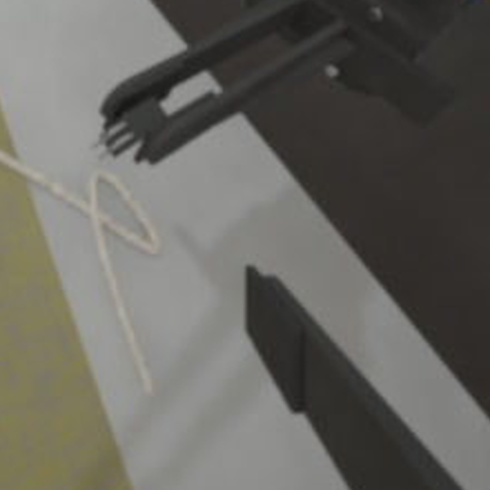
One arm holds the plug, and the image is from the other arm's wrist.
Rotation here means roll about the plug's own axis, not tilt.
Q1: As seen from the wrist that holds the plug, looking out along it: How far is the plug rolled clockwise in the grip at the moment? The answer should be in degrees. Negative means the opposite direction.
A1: -16
